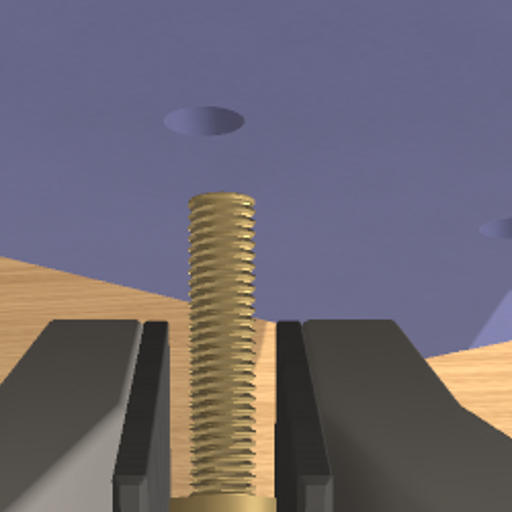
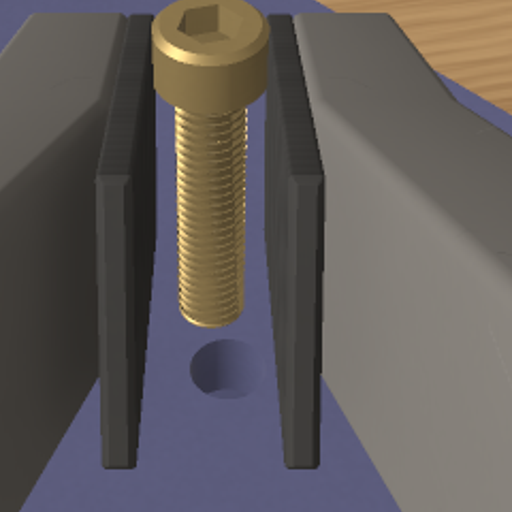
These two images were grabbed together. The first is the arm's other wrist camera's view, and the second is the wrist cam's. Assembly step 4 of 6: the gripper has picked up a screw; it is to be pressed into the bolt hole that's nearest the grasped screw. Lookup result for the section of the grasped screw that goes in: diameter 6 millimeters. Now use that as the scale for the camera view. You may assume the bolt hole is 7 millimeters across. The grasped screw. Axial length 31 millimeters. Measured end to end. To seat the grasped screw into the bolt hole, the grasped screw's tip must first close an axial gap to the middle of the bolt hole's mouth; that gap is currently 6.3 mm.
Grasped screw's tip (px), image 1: [221, 199]
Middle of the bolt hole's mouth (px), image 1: [204, 121]
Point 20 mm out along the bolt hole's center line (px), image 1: [203, 348]
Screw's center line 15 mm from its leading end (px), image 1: [222, 371]
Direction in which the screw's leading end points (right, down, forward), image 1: [0.00, -1.00, 0.10]
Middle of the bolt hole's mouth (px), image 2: [227, 368]
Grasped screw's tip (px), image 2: [211, 306]
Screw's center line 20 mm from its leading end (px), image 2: [210, 135]
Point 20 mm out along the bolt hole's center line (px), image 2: [229, 218]
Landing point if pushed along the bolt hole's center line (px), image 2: [211, 351]
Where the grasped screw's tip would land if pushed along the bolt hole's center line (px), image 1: [221, 130]
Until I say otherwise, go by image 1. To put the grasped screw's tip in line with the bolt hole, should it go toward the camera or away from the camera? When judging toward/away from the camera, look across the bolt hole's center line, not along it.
Toward
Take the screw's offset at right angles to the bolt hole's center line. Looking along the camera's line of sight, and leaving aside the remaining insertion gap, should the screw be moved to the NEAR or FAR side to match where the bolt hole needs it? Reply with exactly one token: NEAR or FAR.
NEAR
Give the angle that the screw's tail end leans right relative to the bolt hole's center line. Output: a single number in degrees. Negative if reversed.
0.2
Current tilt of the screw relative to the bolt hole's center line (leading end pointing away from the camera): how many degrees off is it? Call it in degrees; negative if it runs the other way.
-3.9
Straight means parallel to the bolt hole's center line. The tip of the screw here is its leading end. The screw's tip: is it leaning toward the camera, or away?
toward
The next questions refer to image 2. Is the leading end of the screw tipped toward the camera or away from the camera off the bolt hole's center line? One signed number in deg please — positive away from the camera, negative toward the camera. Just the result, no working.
-3.9
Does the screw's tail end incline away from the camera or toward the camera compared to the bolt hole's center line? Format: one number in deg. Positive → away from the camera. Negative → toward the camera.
3.9
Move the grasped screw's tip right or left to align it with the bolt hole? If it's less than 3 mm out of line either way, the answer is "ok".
ok
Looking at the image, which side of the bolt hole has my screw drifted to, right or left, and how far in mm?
Left, 1.5 mm
